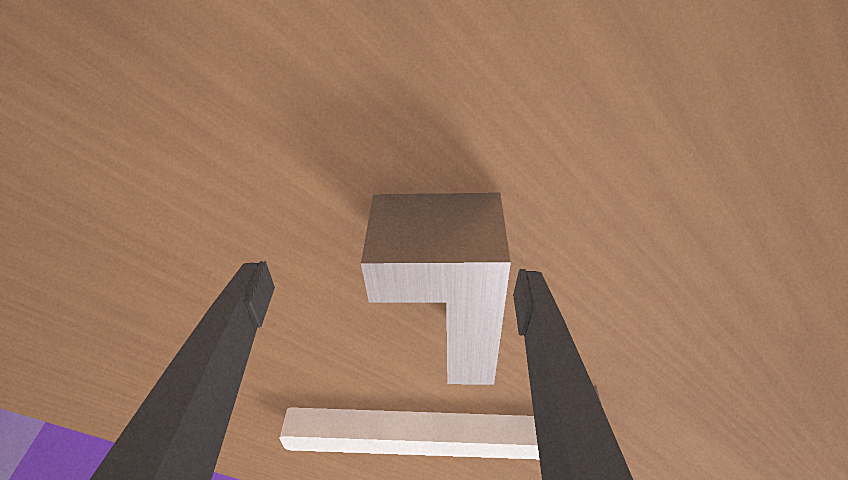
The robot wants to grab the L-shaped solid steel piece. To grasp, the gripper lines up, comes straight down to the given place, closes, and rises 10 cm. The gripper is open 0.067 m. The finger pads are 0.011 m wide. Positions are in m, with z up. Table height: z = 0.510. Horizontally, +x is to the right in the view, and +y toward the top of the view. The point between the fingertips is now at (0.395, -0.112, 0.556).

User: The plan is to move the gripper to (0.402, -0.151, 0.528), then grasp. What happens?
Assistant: It's held firmly, and lifts cleanly.
